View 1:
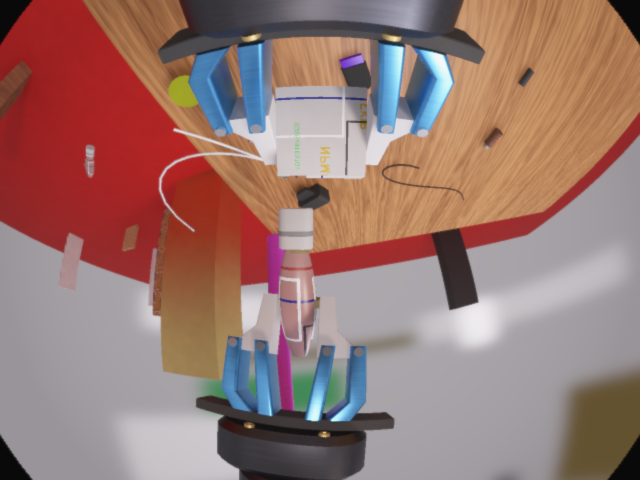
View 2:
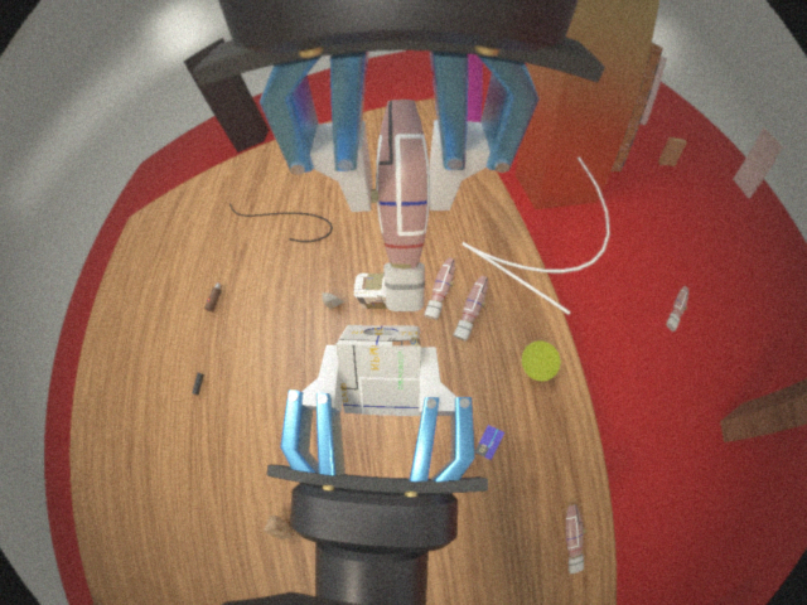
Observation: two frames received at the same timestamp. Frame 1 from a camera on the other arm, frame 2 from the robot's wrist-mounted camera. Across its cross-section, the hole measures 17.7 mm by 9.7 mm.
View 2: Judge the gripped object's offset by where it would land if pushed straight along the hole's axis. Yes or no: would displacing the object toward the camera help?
No
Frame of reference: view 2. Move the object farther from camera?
Yes
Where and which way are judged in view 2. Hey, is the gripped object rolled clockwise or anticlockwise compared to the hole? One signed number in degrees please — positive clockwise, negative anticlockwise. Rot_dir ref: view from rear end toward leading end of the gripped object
-1.2
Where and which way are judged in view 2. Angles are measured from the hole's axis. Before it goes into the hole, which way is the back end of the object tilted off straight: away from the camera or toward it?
The back end is tilted 14.7° toward the camera.
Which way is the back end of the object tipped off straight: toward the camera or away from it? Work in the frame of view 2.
The back end is tipped toward the camera.
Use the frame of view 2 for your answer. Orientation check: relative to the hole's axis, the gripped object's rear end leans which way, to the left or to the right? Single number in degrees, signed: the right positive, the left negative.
-1.2
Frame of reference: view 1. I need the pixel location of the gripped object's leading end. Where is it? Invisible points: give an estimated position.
(295, 208)
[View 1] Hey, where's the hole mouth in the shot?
(321, 173)
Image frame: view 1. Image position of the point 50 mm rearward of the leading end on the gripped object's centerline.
(297, 302)
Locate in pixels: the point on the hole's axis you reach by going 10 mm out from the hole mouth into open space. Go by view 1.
(321, 193)
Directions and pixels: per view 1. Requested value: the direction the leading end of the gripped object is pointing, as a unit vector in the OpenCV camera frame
[0.00, -0.98, -0.18]
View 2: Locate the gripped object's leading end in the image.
(405, 305)
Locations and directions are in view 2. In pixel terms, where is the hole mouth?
(380, 331)
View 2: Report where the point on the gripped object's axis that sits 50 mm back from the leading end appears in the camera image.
(403, 194)
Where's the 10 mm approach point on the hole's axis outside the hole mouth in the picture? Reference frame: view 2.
(380, 312)
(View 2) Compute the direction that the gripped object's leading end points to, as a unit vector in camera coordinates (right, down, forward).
[0.02, 0.86, 0.52]
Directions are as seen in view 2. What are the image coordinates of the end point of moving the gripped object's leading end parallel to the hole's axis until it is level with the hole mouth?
(405, 338)
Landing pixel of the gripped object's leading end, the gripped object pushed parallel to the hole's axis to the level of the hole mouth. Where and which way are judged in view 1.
(294, 176)
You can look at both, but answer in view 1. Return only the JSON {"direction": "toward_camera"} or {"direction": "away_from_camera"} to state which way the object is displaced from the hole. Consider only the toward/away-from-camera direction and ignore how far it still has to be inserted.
{"direction": "toward_camera"}
